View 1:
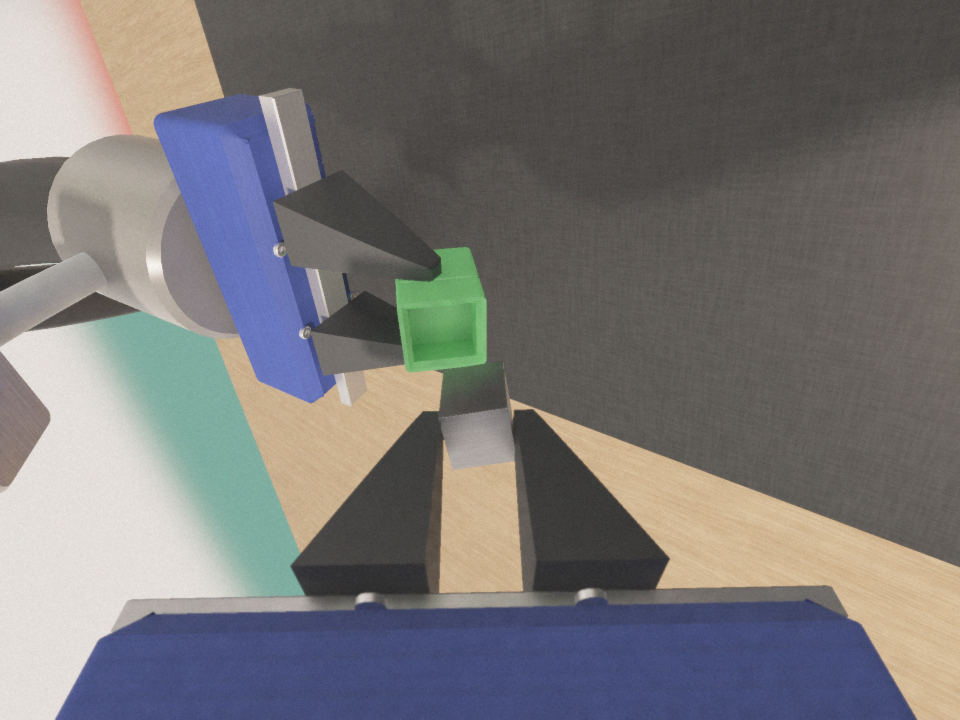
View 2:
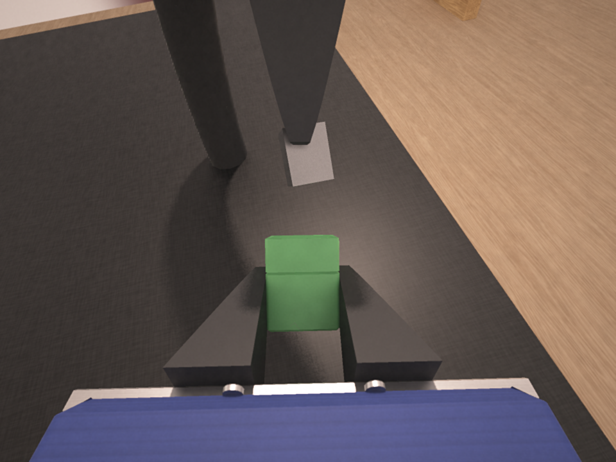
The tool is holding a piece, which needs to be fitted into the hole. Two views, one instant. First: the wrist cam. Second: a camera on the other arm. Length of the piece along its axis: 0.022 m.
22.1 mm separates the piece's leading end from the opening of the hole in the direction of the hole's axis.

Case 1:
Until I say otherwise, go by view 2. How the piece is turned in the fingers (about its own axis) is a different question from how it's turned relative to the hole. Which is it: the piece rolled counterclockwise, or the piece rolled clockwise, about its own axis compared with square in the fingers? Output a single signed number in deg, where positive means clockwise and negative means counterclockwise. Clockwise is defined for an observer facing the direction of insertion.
-10
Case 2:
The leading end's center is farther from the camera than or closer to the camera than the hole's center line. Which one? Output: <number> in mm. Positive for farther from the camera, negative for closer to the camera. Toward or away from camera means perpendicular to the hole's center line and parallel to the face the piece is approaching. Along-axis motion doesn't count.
7.2
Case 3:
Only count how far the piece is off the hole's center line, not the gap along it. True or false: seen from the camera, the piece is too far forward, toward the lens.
False
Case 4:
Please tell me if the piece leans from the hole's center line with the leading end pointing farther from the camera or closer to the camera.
farther
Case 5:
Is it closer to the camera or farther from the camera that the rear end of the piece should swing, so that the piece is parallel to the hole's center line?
farther
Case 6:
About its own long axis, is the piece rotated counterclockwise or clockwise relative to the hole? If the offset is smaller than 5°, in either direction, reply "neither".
counterclockwise
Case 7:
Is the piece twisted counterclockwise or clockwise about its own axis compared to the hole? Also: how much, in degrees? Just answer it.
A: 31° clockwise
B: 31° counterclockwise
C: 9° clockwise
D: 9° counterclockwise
D
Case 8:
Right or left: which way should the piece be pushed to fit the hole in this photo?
It should be pushed to the left.
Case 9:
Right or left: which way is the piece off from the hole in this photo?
It's off to the right.
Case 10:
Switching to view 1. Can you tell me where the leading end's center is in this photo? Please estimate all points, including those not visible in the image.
(478, 390)
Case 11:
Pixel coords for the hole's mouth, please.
(444, 336)
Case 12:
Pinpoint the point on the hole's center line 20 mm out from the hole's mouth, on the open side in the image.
(451, 378)
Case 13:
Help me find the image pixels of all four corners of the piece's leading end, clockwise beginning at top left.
(443, 370), (502, 360), (511, 409), (455, 417)
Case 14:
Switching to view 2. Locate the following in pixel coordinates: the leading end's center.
(309, 182)
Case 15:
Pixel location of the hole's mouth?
(302, 236)
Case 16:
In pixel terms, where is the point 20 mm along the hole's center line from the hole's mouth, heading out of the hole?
(301, 186)
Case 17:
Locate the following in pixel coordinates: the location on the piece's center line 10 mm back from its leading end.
(305, 158)
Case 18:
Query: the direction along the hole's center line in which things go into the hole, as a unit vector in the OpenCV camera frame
[0.01, 1.00, 0.04]
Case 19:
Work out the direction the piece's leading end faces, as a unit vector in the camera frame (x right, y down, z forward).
[0.17, 0.97, 0.19]
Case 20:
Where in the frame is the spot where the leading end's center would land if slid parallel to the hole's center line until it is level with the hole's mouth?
(310, 235)
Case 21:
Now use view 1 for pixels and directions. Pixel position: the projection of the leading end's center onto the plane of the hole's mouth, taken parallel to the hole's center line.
(467, 343)
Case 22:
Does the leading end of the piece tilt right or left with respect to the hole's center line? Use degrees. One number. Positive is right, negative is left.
7
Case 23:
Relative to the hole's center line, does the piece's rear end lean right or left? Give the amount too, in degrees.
left, 7°
